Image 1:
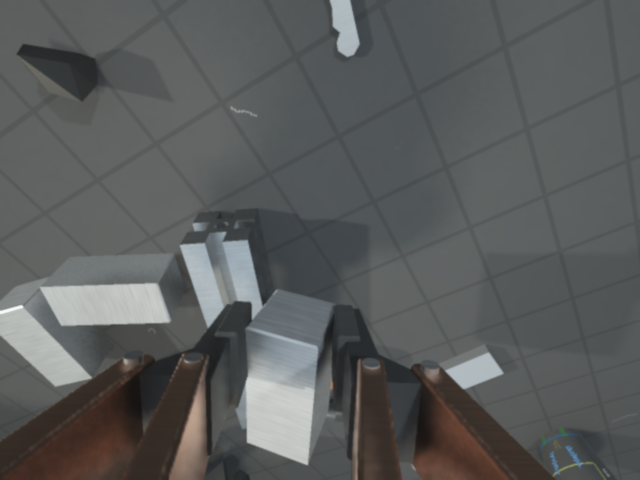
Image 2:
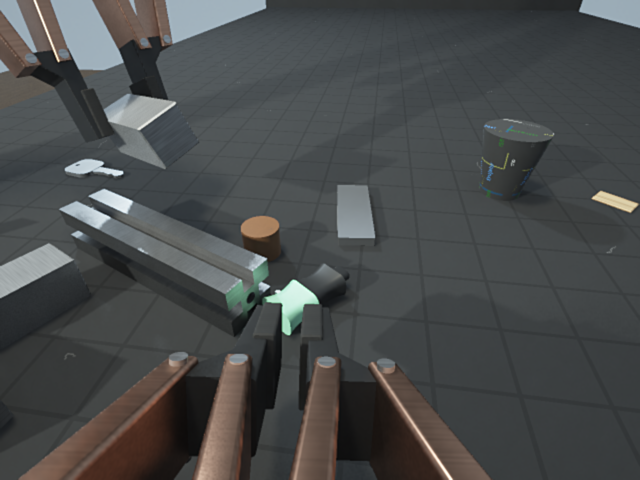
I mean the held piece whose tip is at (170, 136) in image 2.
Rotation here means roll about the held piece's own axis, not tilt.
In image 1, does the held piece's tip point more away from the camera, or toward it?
away
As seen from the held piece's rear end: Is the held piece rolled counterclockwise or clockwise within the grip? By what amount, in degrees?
clockwise, 18°
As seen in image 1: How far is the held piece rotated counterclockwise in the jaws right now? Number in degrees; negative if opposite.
-18
